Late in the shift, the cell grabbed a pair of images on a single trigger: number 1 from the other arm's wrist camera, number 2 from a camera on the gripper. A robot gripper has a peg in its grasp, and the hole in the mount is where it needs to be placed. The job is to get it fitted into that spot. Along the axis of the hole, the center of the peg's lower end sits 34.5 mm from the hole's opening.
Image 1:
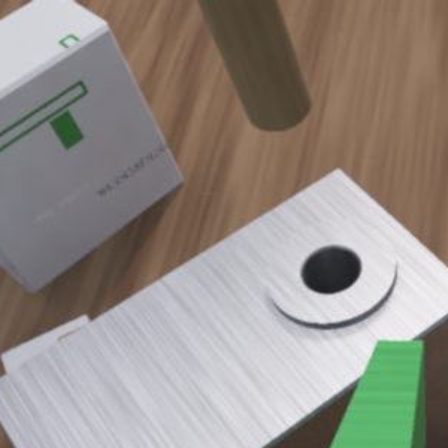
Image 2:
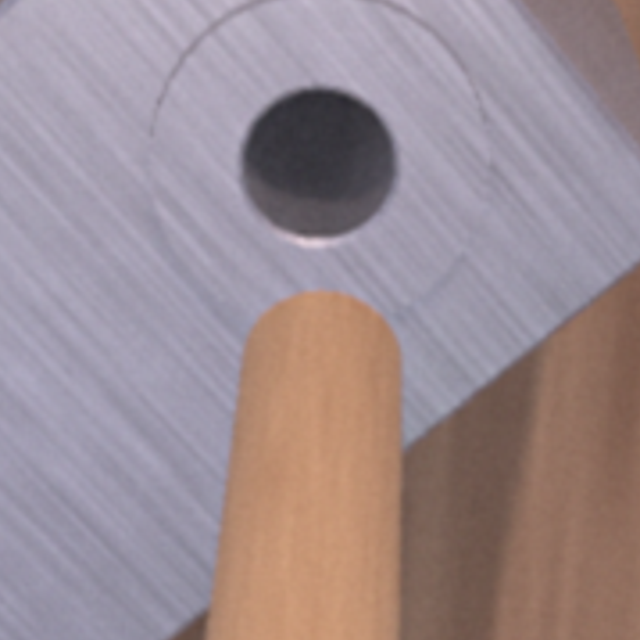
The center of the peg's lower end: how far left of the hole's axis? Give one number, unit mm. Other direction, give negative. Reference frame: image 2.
0
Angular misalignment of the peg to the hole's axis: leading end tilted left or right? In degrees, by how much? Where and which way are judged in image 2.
2 degrees right
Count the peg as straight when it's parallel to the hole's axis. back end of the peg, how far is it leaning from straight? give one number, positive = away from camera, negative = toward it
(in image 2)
+2°
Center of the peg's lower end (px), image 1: [281, 114]
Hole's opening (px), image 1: [331, 269]
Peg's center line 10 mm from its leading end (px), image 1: [259, 54]
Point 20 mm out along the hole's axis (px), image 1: [305, 188]
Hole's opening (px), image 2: [319, 167]
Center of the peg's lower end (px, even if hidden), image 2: [322, 357]
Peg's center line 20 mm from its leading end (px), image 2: [311, 521]
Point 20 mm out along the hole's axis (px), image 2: [321, 269]
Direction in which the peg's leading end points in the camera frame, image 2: [0.05, -0.55, 0.83]
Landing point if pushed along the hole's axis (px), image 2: [317, 167]
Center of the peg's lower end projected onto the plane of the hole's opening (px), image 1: [330, 269]
